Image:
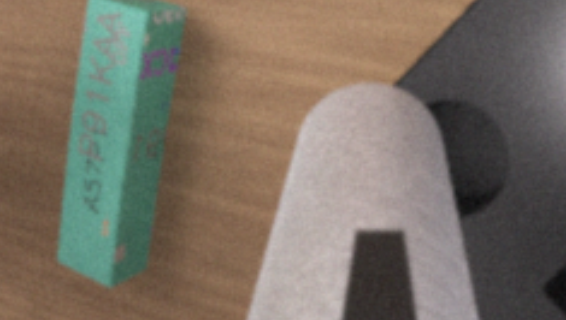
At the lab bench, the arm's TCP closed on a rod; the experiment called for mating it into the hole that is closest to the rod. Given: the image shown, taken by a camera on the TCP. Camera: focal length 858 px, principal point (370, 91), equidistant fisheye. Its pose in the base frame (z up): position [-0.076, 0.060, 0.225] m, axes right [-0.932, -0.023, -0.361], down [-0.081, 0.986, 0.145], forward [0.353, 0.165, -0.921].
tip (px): (369, 153)
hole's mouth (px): (449, 160)
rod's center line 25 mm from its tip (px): (367, 212)
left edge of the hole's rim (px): (390, 158)
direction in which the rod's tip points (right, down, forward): [0.01, -0.27, 0.96]
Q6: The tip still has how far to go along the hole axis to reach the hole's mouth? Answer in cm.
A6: Can't tell exactly when looking along the axis: about 2.50 to 4.40 cm. A side view would help.
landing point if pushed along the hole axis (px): (413, 135)
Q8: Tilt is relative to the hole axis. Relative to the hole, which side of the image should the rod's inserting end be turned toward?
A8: Right
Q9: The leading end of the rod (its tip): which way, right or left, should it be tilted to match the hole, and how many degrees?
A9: Right, 14.0°
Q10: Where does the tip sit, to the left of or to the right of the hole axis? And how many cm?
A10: left, 0.77 cm
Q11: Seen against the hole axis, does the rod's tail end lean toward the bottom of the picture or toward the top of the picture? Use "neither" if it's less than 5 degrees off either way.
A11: down
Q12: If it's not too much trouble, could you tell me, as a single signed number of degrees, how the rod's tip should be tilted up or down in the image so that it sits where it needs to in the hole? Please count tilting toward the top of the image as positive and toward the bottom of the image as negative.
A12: -13.5°
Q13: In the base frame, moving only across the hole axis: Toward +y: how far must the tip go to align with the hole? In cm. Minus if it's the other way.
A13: 0.44
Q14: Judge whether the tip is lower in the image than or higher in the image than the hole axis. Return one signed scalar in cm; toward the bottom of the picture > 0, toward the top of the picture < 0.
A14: -0.49
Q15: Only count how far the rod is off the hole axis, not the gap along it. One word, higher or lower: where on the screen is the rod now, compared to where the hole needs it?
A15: higher
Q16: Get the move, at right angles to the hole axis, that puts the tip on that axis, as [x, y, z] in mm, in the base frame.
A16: [-8.0, 4.4, -0.3]
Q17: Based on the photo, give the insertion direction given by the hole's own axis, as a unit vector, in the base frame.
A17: [0.10, 0.12, -0.99]
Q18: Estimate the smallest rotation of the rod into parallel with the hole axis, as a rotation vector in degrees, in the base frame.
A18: [13, 15, 3]
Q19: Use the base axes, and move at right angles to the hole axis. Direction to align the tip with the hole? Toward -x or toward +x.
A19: -x
